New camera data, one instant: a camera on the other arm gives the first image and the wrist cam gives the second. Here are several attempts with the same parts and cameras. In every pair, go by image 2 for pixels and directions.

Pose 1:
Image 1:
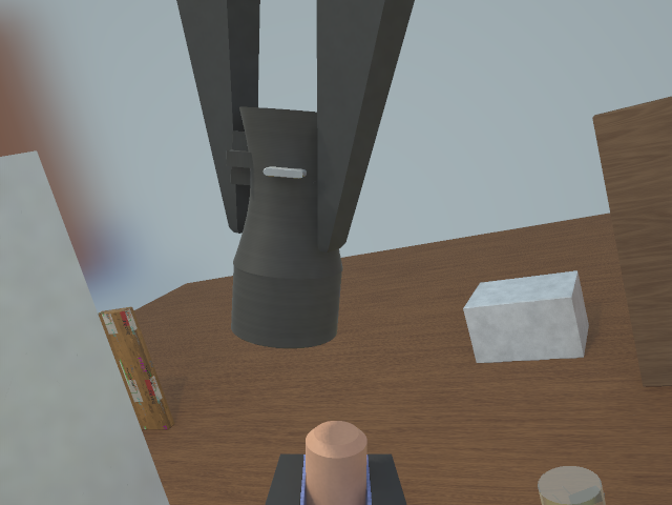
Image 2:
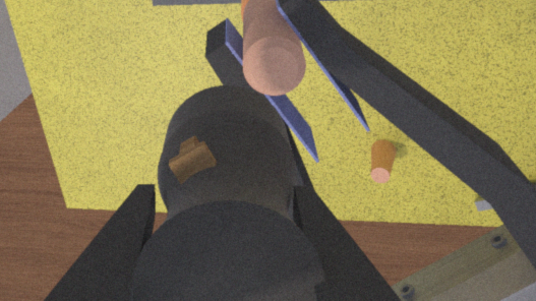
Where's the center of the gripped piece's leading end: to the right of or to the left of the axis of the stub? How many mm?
Left, 10.7 mm
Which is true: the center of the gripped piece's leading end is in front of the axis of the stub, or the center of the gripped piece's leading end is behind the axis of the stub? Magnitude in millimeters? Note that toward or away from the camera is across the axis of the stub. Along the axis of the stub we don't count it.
Behind, 5.7 mm
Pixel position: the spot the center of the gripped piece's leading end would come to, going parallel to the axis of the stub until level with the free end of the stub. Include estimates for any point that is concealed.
(229, 93)

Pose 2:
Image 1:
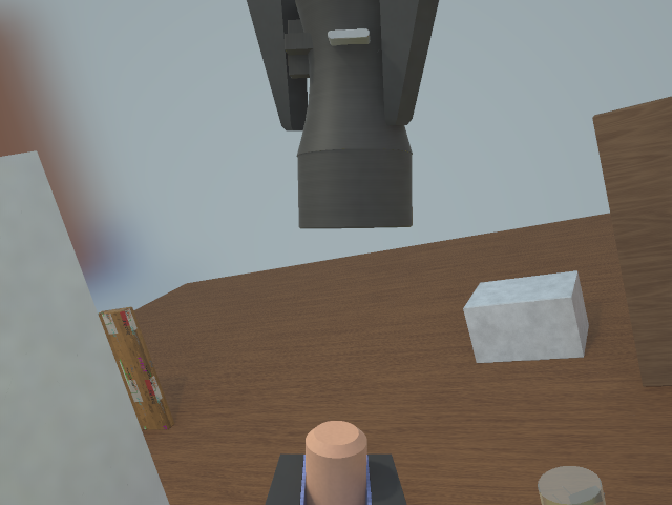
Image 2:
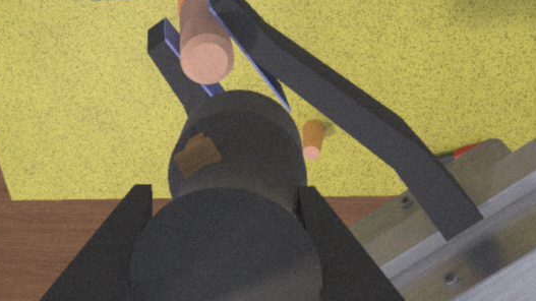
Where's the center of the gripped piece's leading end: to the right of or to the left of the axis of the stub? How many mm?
Right, 4.2 mm
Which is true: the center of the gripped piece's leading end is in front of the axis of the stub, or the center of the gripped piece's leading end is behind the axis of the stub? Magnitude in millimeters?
In front, 0.2 mm
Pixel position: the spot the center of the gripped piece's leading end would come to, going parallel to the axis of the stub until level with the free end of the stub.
(223, 58)

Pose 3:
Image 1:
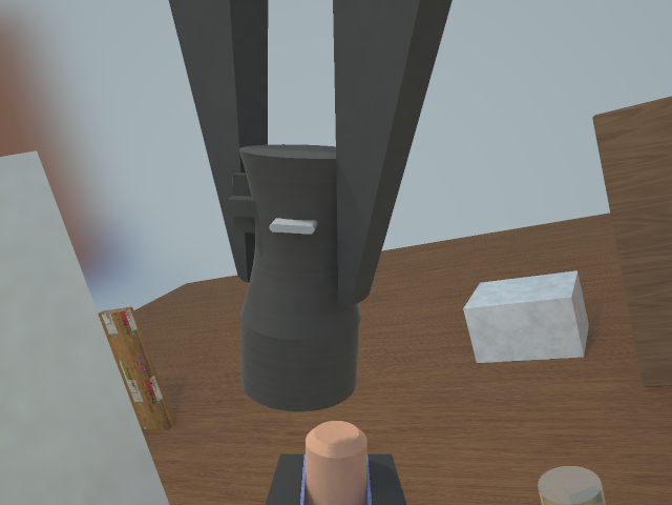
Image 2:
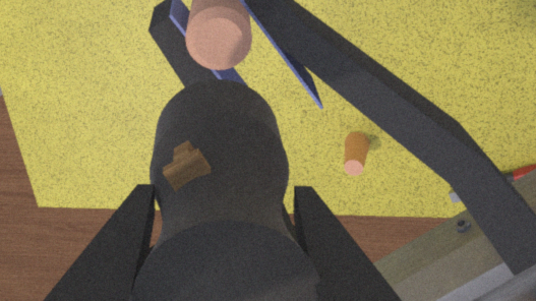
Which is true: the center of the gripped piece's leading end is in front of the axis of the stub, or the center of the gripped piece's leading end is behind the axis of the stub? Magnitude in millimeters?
Behind, 13.4 mm
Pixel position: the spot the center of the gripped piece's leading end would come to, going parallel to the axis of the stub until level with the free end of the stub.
(218, 98)
